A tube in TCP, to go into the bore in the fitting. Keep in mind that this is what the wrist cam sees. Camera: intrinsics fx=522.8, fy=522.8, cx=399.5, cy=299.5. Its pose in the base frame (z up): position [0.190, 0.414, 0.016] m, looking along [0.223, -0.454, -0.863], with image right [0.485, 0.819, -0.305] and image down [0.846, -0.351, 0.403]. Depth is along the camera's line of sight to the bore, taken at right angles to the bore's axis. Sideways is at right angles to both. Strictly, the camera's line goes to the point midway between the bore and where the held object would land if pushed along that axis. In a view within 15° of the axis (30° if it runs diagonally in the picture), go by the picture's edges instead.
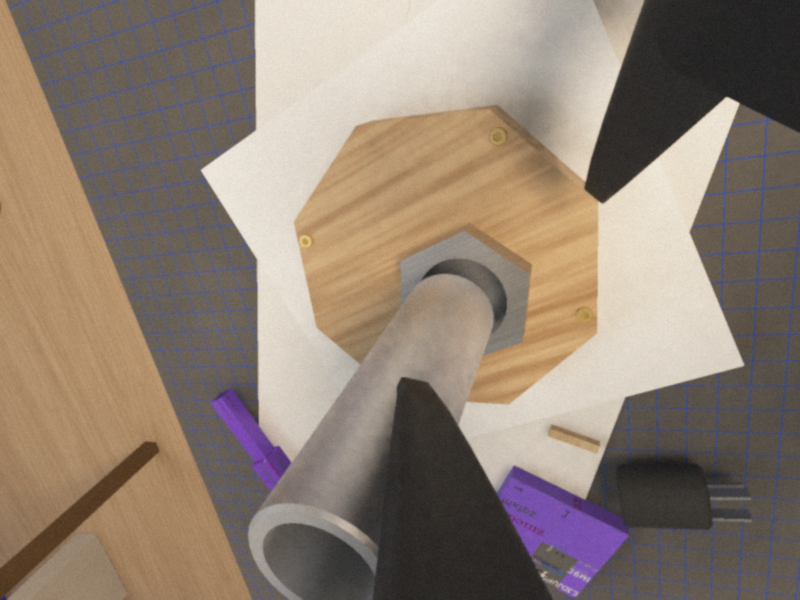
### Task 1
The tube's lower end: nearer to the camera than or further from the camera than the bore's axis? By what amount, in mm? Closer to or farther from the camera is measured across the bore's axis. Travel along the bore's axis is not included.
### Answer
further, 3 mm

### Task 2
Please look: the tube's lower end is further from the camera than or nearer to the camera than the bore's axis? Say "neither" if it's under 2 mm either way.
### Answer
further

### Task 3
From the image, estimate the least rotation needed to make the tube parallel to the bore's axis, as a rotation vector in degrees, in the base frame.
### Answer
[-2, -2, 0]

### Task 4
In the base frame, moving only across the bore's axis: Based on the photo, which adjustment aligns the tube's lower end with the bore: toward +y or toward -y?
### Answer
+y

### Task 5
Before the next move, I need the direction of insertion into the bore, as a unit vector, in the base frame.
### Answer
[0.00, 0.00, -1.00]

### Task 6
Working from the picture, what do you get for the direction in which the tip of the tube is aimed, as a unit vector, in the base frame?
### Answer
[-0.03, 0.03, -1.00]

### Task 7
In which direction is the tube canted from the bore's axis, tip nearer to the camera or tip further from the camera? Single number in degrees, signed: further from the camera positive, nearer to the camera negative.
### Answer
-2

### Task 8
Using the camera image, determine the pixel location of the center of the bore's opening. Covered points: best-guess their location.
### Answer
[461, 301]

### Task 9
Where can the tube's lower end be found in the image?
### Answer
[449, 314]

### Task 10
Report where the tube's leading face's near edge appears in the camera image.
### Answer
[467, 279]

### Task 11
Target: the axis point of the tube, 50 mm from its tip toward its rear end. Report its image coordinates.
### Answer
[412, 386]

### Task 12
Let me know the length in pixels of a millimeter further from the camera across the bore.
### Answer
2.2

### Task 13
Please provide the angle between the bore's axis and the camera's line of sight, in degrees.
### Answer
27°

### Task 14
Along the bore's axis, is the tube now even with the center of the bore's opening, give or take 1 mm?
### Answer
no

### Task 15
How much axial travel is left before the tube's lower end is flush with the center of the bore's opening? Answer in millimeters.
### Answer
8 mm

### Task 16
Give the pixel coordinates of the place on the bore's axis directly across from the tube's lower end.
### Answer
[456, 309]

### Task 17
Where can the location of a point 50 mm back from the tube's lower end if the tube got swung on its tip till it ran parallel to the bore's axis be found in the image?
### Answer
[414, 381]

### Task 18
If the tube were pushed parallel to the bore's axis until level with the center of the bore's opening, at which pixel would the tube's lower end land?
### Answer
[453, 305]

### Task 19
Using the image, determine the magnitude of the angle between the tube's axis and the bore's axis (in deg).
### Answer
2°
